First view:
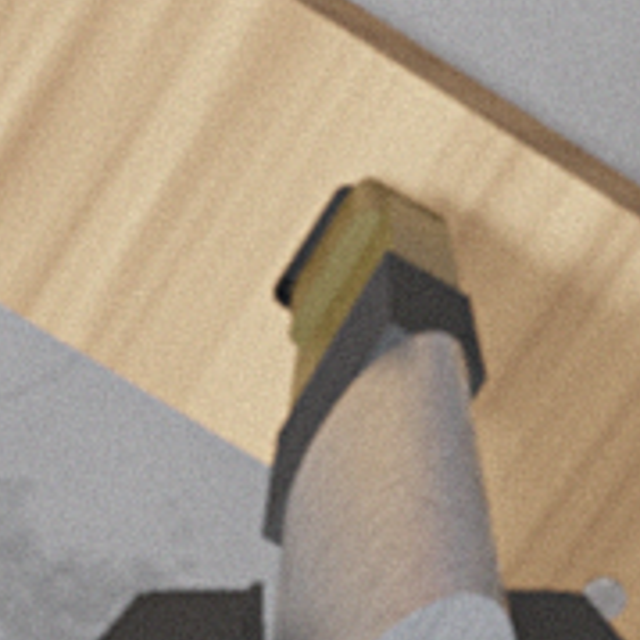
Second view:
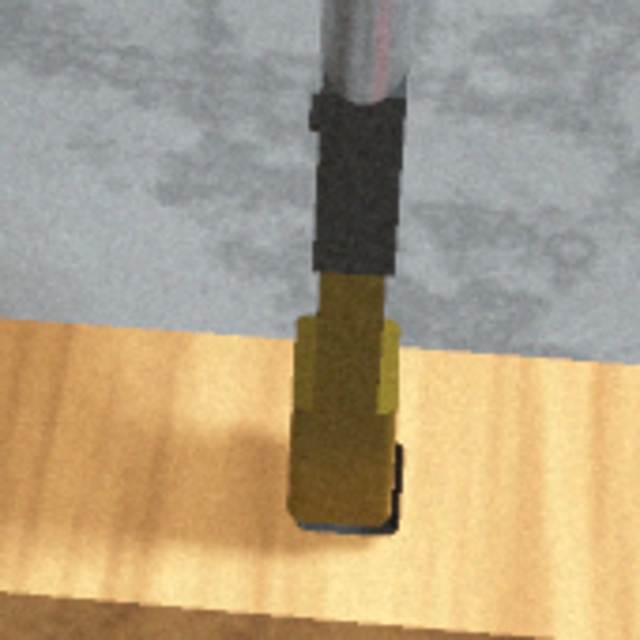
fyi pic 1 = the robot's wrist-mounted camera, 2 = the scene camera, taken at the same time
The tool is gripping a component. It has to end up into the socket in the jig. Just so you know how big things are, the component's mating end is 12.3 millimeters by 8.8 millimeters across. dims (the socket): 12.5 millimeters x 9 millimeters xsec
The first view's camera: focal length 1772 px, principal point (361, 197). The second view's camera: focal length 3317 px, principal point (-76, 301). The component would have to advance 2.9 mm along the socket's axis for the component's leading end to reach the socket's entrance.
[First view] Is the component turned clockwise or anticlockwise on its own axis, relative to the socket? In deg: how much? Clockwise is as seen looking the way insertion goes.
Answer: 2° anticlockwise
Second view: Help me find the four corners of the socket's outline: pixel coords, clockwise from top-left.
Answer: (303, 432), (405, 440), (398, 538), (293, 530)
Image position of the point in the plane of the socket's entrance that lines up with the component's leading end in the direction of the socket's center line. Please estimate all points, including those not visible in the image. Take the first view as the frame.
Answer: (371, 249)
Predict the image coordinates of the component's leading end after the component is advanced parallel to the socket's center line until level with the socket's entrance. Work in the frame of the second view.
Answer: (338, 501)
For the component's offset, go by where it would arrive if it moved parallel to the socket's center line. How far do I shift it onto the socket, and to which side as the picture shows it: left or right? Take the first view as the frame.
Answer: 2.0 mm to the left
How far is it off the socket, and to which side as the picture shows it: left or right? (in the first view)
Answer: 2.0 mm to the right
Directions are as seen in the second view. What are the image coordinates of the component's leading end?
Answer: (339, 477)
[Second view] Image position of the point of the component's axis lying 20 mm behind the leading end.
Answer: (350, 300)
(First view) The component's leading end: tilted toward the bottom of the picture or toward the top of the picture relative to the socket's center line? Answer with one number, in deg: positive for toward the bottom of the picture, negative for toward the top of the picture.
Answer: 0
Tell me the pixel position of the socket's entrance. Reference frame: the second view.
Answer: (350, 484)
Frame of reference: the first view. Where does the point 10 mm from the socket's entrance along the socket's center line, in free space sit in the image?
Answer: (346, 297)
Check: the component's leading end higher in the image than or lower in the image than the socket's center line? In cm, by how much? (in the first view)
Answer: 0.14 cm higher
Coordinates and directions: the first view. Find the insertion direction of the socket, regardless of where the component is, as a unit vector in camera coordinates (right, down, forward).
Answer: [0.00, -0.22, 0.98]
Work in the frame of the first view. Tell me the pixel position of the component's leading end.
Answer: (371, 257)
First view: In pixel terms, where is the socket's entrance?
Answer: (347, 265)
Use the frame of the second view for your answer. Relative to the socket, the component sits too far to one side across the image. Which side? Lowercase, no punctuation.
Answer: left
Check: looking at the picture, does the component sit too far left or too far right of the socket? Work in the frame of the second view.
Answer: Too far left
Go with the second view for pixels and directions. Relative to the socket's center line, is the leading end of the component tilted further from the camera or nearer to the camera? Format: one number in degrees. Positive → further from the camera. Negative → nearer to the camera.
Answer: 0
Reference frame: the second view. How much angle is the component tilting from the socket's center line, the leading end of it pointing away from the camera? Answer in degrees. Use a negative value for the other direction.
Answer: 0
